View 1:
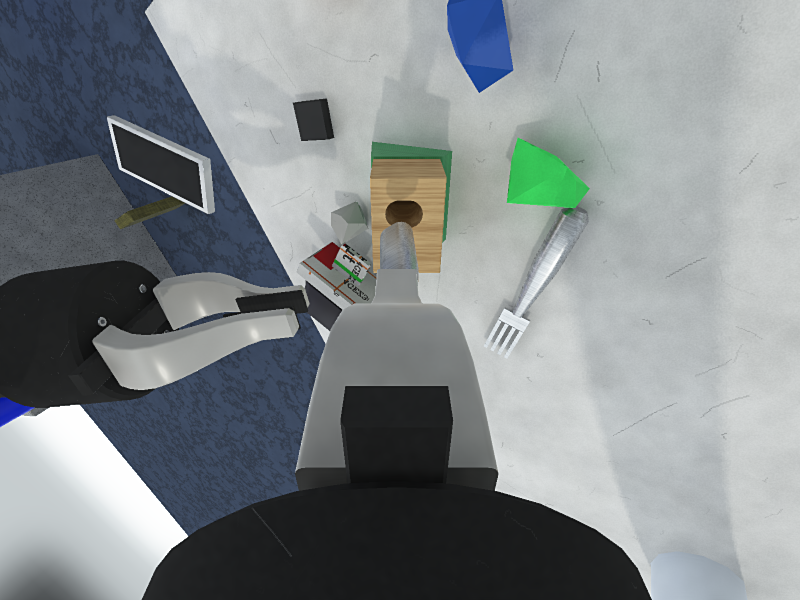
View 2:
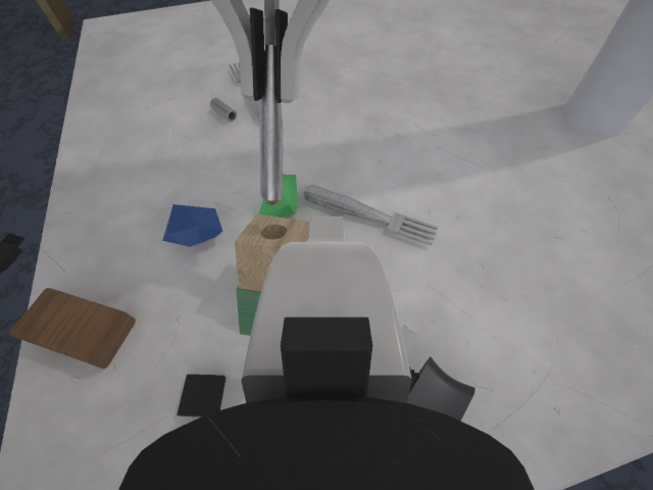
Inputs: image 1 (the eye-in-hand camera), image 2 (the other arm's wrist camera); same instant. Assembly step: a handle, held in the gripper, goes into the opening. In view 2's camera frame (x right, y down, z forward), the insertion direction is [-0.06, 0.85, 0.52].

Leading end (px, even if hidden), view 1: (396, 231)
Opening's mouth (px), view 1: (404, 214)
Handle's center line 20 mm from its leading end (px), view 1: (397, 251)
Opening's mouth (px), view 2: (273, 231)
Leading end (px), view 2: (271, 201)
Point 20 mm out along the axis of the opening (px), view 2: (273, 202)
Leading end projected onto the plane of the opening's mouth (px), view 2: (272, 234)
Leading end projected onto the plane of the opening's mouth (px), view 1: (396, 214)

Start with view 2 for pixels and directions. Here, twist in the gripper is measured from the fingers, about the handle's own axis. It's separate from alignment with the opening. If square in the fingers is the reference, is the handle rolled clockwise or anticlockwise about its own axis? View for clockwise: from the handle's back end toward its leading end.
Anticlockwise

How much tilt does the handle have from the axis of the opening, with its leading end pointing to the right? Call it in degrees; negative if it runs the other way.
-1

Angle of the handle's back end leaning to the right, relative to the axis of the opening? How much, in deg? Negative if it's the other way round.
1

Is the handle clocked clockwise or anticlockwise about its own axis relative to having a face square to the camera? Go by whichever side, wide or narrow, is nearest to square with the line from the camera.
Anticlockwise

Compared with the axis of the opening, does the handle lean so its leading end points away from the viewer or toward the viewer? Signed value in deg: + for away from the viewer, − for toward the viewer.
-1

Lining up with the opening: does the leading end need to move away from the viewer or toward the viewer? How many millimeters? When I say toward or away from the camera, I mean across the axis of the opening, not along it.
4 mm away

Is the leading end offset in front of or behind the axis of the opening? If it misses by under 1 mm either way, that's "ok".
In front

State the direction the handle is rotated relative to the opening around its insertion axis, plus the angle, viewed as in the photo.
counterclockwise, 31°

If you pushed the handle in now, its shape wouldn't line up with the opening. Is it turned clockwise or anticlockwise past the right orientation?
It's turned anticlockwise past it.
